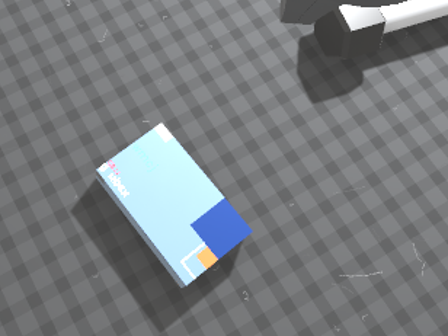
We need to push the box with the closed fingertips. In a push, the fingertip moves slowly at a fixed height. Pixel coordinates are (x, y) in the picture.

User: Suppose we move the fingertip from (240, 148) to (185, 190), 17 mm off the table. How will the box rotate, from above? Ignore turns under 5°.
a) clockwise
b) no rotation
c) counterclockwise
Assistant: b
